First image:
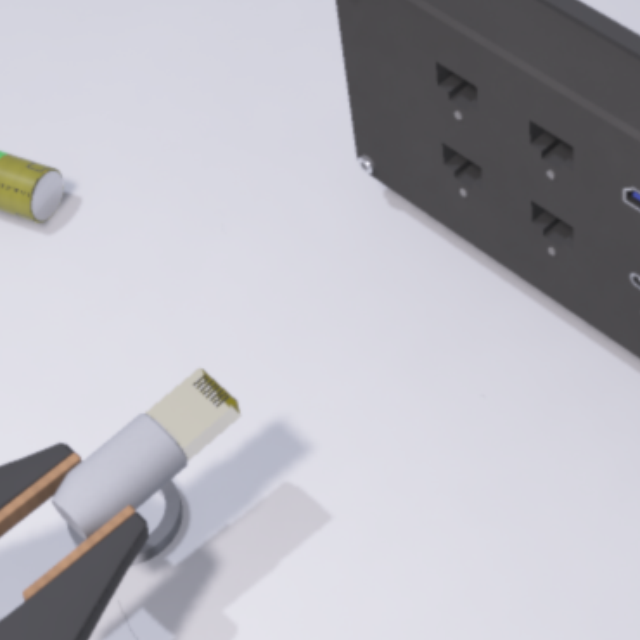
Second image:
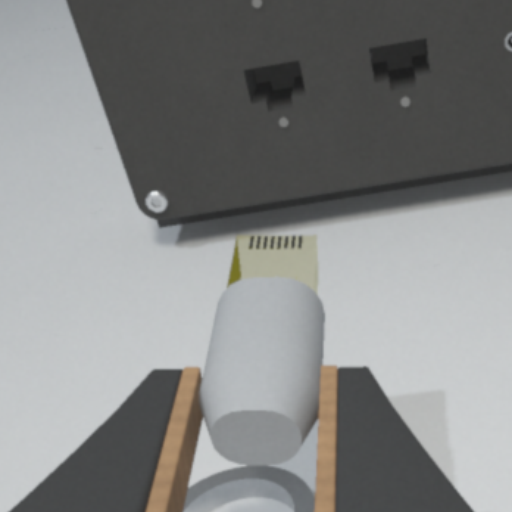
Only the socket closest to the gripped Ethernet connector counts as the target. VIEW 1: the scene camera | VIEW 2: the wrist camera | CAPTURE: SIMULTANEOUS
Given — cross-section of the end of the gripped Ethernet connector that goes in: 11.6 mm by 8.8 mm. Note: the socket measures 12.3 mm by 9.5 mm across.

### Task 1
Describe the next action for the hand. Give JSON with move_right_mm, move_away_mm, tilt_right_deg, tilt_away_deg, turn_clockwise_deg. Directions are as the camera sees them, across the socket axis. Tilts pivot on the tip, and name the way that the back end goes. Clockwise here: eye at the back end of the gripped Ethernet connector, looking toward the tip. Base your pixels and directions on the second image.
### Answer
{"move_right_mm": -5.8, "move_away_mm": 0.0, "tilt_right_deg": -1, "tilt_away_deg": -4, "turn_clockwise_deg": -9}
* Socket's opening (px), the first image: (462, 166)
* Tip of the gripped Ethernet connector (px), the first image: (221, 391)
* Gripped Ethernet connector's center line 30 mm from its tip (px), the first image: (107, 486)
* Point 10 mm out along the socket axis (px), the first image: (431, 190)
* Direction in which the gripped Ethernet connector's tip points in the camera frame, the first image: [0.67, -0.61, 0.42]
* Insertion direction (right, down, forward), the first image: [0.66, -0.58, 0.48]
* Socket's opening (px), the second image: (274, 82)
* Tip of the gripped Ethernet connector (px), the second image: (278, 254)
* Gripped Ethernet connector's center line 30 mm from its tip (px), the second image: (262, 383)
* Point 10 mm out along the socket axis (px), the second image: (271, 97)
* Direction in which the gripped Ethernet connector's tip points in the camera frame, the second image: [-0.02, -0.67, 0.74]
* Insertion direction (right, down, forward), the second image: [-0.02, -0.61, 0.79]
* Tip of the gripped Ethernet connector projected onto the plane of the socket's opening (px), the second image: (301, 88)
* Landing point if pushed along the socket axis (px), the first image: (479, 184)
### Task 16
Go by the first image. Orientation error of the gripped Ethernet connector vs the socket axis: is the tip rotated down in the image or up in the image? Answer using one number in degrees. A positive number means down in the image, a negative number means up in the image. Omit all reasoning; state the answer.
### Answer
-1
